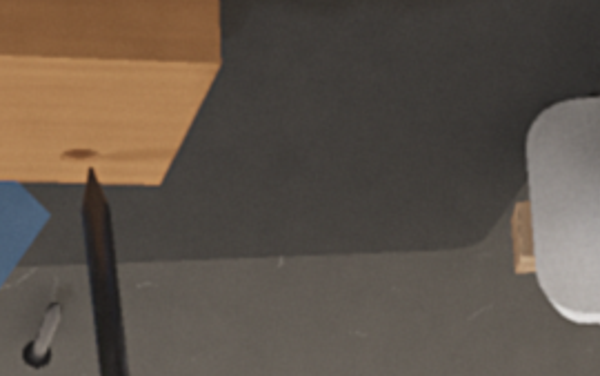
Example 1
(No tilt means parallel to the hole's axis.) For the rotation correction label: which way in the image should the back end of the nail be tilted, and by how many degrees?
Left, 5°
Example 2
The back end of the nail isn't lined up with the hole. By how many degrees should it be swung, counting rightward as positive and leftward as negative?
-5°
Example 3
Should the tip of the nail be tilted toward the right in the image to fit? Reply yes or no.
yes
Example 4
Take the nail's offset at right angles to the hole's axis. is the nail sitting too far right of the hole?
yes
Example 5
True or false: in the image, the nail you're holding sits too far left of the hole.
False
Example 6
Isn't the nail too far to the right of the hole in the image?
Yes
